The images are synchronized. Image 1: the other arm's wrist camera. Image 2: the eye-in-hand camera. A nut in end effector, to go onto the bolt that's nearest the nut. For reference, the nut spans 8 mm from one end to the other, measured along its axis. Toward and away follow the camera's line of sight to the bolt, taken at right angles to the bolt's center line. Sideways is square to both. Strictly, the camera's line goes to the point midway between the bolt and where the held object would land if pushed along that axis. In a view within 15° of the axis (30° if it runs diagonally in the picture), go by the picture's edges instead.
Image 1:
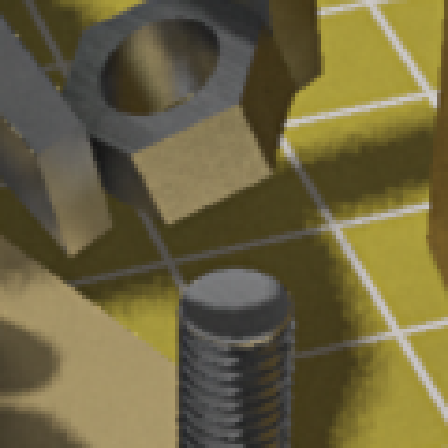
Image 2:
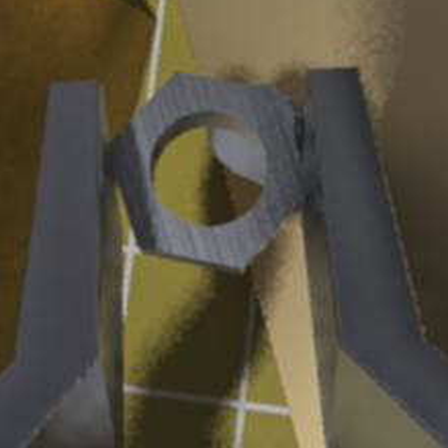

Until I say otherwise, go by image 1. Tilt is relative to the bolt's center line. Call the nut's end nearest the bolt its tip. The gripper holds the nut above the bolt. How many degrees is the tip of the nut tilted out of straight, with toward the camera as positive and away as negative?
-9°
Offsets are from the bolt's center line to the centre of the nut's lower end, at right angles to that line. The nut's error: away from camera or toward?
Away from the camera.
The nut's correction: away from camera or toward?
Toward the camera.
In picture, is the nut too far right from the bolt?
No
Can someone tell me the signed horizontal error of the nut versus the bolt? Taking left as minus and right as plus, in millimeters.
-3.6 mm
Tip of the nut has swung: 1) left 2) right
2
